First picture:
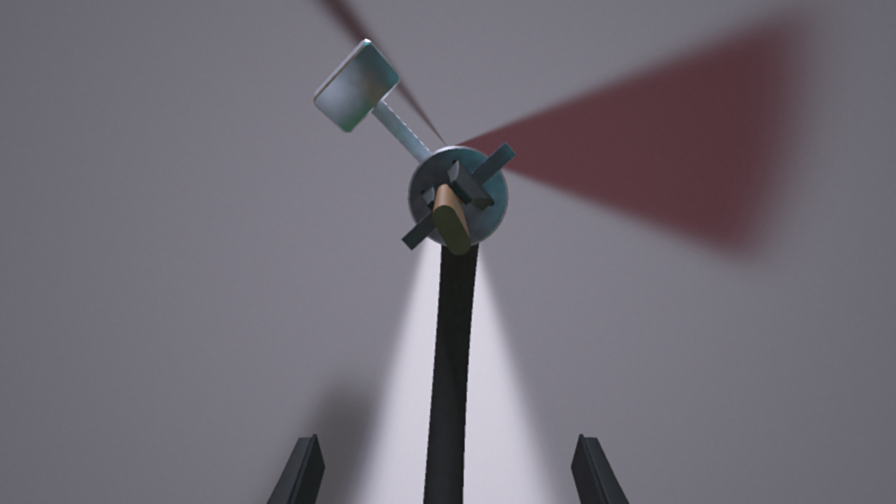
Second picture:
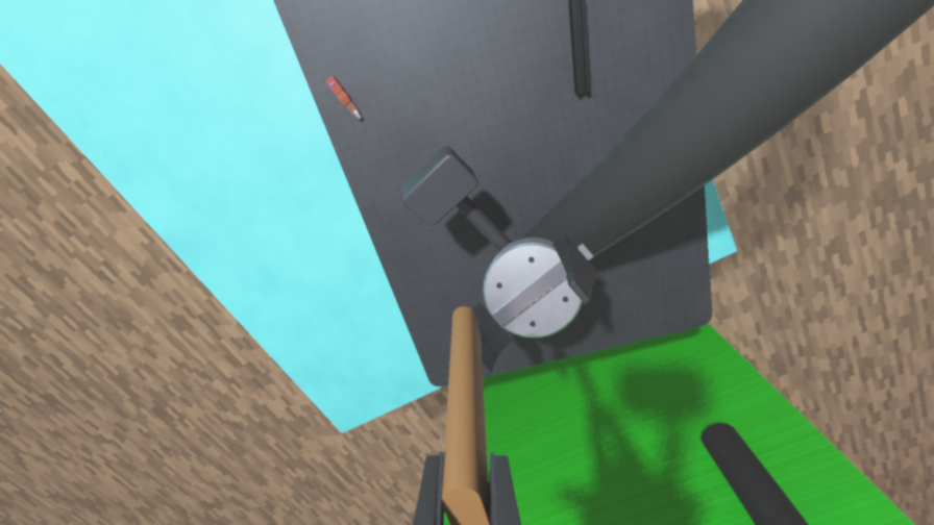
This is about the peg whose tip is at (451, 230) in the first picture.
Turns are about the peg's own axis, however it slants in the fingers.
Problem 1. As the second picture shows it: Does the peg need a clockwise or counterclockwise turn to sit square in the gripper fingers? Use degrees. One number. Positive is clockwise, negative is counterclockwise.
14

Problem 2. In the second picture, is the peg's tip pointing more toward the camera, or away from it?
Away

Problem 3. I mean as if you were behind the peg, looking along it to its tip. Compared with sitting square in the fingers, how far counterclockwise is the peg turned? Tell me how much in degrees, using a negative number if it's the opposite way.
14

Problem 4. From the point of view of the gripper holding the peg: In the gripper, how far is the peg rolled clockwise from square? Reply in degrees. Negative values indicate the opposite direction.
-14
